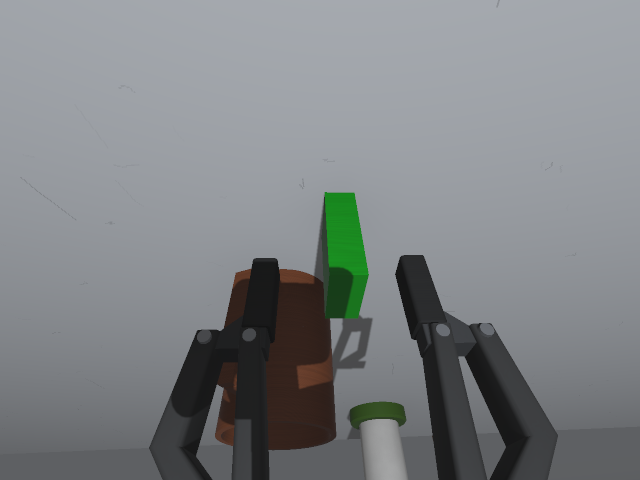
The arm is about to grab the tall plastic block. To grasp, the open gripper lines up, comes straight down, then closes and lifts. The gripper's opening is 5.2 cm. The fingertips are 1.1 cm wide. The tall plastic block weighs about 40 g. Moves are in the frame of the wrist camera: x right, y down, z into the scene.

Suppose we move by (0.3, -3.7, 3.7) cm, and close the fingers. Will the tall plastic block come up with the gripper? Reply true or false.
false

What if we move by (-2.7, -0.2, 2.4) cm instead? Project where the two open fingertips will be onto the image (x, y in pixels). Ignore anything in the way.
(234, 259) and (334, 257)
